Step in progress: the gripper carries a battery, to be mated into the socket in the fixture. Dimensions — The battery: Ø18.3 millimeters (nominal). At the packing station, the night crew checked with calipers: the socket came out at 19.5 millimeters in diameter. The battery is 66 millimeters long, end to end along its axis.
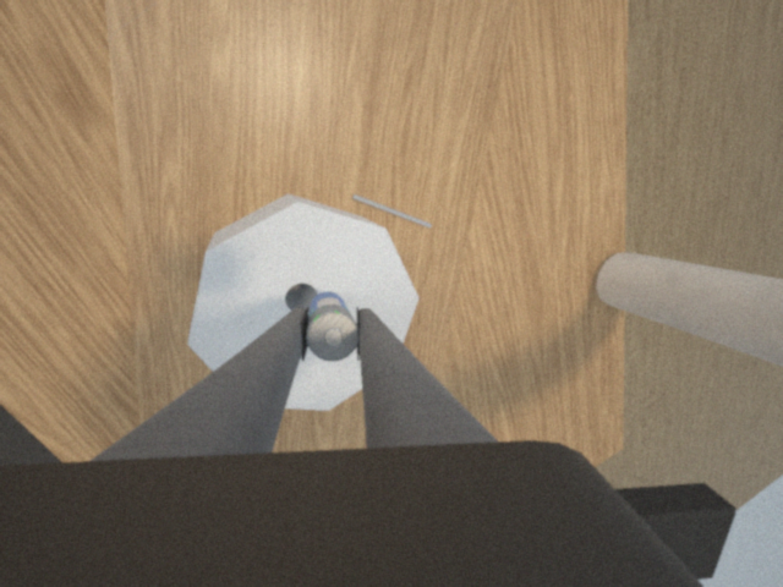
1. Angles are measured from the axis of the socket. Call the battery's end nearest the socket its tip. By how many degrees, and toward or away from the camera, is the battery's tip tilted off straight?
16 degrees, away from the camera.
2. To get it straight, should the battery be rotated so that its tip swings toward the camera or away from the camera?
Toward the camera
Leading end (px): (327, 308)
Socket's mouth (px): (301, 298)
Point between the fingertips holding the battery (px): (333, 324)
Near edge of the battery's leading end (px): (321, 292)
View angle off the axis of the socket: 21°
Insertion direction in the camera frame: [-0.36, -0.33, 0.87]
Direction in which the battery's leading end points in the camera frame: [-0.21, -0.11, 0.97]
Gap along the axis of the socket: 31.3 mm
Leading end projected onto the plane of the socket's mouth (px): (317, 289)
